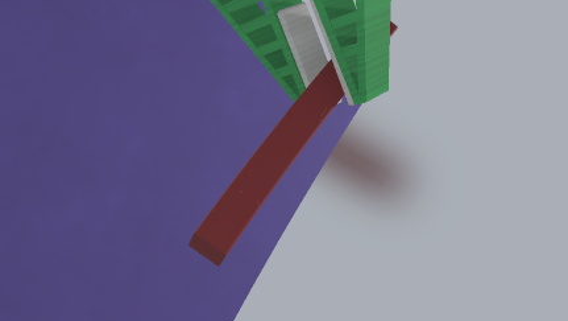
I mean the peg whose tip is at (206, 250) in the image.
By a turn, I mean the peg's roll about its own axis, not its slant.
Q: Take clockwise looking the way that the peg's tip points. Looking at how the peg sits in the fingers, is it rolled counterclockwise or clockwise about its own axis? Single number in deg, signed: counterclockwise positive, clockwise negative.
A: -26.7
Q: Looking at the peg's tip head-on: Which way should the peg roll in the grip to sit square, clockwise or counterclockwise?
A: clockwise
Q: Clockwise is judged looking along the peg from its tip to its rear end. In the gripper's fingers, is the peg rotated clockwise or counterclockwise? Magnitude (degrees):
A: 26.7 degrees counterclockwise
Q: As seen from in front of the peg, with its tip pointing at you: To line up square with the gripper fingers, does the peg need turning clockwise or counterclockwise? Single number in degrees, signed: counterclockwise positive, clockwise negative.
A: -26.7
